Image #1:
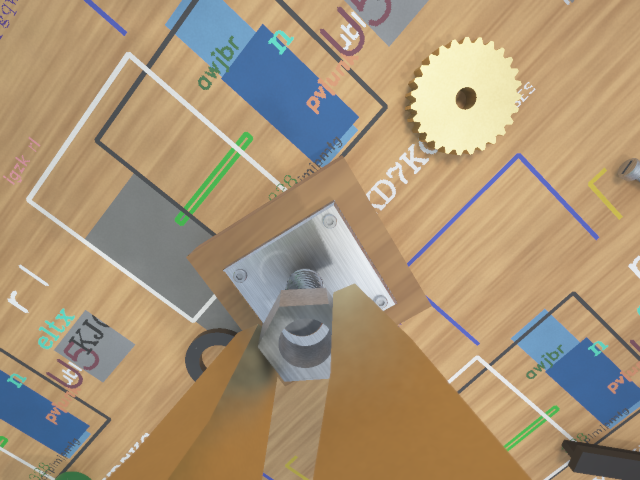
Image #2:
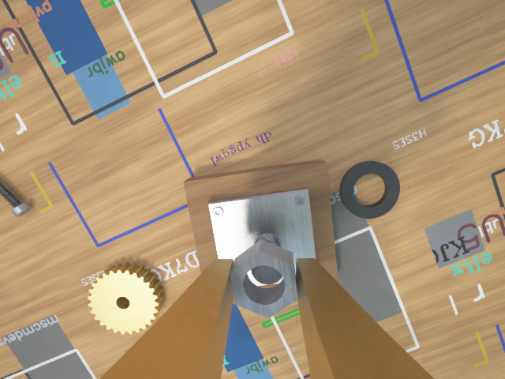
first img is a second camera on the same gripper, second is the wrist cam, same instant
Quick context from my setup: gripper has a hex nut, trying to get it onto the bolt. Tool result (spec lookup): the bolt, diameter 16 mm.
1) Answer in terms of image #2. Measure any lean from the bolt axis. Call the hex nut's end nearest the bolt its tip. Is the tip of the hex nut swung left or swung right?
It's swung right.
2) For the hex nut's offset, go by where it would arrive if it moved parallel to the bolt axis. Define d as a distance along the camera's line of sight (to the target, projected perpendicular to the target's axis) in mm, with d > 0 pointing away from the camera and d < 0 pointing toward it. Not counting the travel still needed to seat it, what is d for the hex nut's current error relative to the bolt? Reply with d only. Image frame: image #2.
-1.1
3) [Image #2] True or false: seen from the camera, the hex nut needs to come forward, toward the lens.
False
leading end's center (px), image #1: [305, 323]
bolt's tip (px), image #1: [301, 317]
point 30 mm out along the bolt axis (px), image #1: [296, 367]
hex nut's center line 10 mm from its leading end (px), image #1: [305, 338]
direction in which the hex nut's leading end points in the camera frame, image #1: [-0.07, -0.26, 0.96]
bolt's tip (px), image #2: [267, 269]
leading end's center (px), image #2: [265, 270]
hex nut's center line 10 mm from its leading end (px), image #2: [264, 281]
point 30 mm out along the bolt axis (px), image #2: [269, 306]
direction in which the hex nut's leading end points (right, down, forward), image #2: [0.08, -0.20, 0.98]
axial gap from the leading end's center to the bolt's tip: 3.3 mm
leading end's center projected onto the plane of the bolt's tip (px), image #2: [265, 267]
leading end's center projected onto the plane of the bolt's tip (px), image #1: [305, 319]
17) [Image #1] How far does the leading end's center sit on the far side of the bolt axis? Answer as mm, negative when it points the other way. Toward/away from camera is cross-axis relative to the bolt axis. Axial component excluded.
0.5
